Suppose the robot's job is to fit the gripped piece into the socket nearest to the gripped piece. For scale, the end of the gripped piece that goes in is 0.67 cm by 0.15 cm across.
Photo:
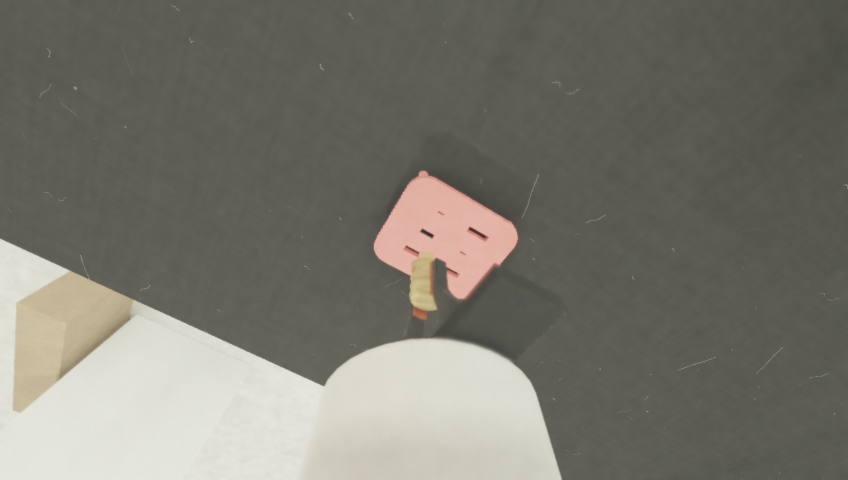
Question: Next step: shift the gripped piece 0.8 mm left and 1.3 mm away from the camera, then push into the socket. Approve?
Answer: Not yet. Swing the gripped piece's back end 3° left and 7° away from the camera, pivoting on its tip. Roll it 20° clockwise, as seen from its back end. Then make that move, and guide it straight in.
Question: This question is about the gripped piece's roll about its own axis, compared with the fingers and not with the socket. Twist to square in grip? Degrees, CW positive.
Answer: +20°
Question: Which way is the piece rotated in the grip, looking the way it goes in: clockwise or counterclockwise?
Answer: counterclockwise
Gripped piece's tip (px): (426, 253)
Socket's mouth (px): (427, 233)
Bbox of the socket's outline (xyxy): [420, 229, 433, 238]
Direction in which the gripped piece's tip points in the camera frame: [-0.01, -0.38, 0.93]
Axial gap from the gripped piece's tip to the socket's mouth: 22.7 mm
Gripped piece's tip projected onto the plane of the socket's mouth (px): (428, 231)
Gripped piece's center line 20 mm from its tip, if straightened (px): (423, 277)
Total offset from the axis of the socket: 1.5 mm
